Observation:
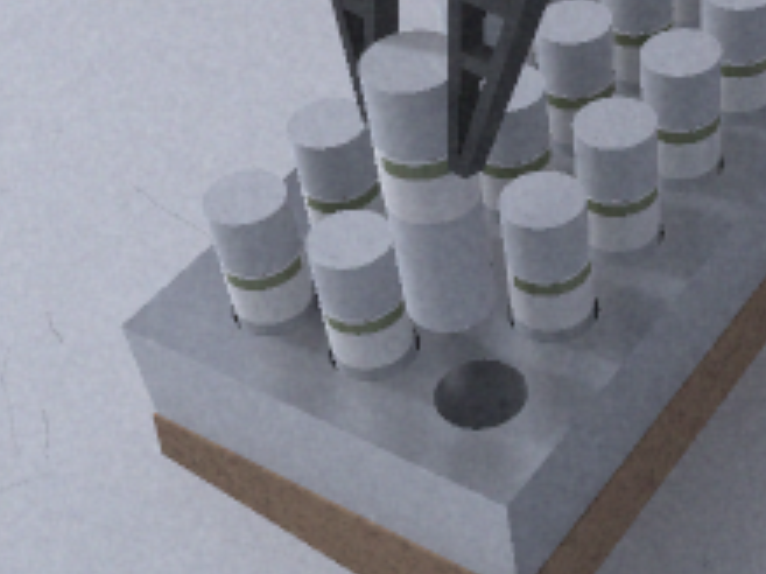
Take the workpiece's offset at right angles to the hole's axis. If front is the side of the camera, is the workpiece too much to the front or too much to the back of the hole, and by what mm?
Too much to the back, 3 mm.
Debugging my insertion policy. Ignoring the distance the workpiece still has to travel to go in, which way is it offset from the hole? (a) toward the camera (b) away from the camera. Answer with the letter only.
b
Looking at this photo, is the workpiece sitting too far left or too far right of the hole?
It's sitting too far left.
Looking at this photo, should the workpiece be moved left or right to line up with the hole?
It should be moved right.
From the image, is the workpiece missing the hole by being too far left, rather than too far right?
Yes
